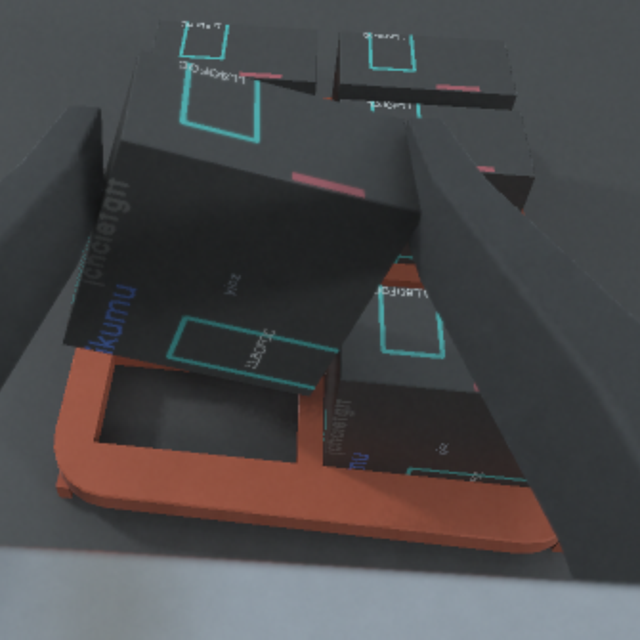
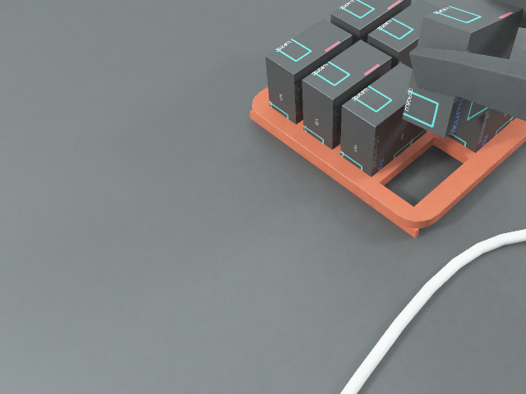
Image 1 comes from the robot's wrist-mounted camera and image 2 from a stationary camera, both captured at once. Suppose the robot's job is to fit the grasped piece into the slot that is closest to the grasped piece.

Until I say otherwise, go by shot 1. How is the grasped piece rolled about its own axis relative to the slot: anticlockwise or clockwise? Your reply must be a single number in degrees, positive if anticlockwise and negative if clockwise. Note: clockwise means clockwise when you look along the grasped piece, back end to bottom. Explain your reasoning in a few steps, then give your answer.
Across its bottom, its midline runs from (73, 294) to (306, 345)
Matched to the slot, that would run from (74, 290) to (306, 350)
So it's rolled about 3° anticlockwise
Answer: 3

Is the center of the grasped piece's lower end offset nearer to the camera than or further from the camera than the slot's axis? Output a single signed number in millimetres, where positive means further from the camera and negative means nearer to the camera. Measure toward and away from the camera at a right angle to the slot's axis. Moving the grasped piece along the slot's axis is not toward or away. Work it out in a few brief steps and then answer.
Shot 1: bottom at (192, 320), slot at (200, 404)
Shot 2: bottom at (449, 113), slot at (424, 170)
Let g be the gap along the axis, d the offset away from shot 1's camera, and s the offset to the right in shot 1
s ≈ -1.1 mm
In shot 1 it looks 15.7 mm out along the axis: 0.46 g + 0.89 d = 15.7
In shot 2 it looks 29.8 mm out along the axis: 0.67 g + 0.28 d + 0.69 s = 29.8
Solving: g = 48.8 mm, d = -7.6 mm
Answer: -7.6

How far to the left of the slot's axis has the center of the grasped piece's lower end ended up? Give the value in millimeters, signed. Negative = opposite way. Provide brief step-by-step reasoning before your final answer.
Bottom at (192, 320), slot at (200, 404)
Gap along the axis ≈ 49.2 mm
Pushed straight in, it lands at (197, 435)
Its miss has a component of 4.4 px to the left
Scale that way ≈ 4.14 px/mm
Offset = 4.4 / 4.14 = 1.1 mm
Answer: 1.1

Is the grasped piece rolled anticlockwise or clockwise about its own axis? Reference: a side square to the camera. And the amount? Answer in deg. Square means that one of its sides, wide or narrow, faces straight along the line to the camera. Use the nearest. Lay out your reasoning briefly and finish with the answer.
Across its bottom, its midline runs from (73, 294) to (306, 345)
Square to the camera, that would run from (82, 271) to (303, 371)
So it's rolled about 15° anticlockwise
Answer: anticlockwise, 15 deg

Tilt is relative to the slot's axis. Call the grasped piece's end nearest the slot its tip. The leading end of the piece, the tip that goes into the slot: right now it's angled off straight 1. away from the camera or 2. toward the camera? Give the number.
2

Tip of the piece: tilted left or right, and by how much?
Left by 17°
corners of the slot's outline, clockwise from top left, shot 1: (112, 351), (301, 369), (297, 463), (93, 442)
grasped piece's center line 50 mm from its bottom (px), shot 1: (273, 133)
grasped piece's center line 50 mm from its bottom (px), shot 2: (474, 15)
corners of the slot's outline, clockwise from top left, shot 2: (379, 182), (434, 136), (469, 158), (413, 206)
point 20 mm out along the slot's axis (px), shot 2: (429, 145)
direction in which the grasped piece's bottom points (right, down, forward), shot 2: [-0.06, 0.81, 0.58]
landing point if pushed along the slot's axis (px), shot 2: (436, 177)
